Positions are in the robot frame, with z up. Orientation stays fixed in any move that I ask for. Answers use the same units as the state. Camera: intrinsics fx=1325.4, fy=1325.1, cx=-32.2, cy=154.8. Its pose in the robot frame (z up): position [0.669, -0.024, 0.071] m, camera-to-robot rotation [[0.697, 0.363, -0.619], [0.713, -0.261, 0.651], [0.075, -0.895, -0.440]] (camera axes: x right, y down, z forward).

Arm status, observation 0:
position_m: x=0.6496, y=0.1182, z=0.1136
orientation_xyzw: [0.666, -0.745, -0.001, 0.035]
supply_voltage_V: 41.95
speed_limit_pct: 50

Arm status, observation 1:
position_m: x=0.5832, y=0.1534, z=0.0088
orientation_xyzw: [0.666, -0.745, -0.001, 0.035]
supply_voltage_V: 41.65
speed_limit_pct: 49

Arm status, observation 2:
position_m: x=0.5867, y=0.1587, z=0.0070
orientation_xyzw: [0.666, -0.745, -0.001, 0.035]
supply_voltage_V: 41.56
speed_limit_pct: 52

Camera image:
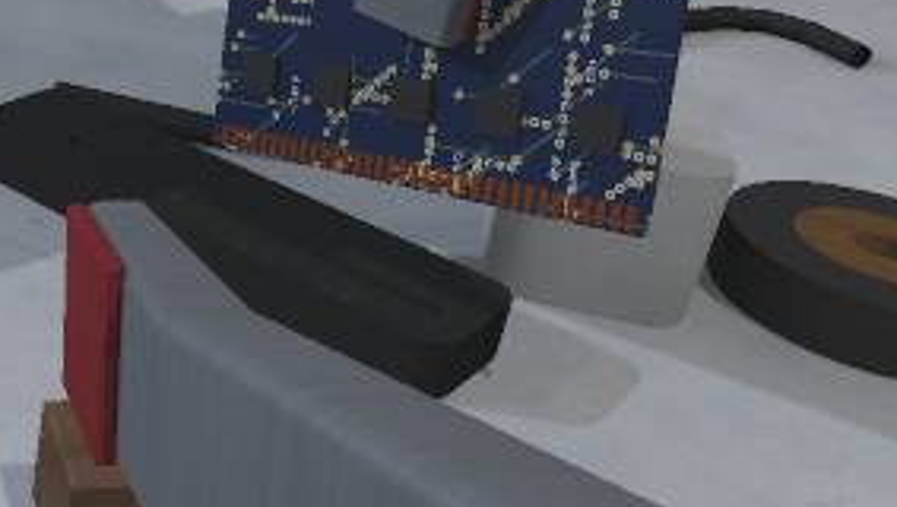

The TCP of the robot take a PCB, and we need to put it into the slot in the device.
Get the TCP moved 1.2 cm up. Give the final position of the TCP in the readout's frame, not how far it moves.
x=0.5867, y=0.1587, z=0.0190

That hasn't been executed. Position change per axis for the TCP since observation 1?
x=0.0035, y=0.0053, z=-0.0018
